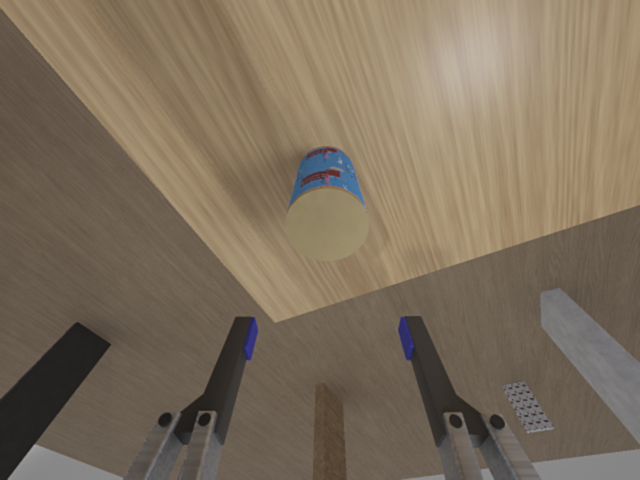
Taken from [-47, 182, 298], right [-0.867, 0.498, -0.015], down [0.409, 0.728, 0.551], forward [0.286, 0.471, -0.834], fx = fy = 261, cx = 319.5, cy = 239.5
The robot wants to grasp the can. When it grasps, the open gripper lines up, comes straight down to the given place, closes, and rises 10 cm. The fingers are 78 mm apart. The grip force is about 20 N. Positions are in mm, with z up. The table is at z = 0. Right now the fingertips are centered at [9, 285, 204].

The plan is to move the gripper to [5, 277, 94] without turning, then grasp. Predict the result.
It's held firmly, and lifts cleanly.
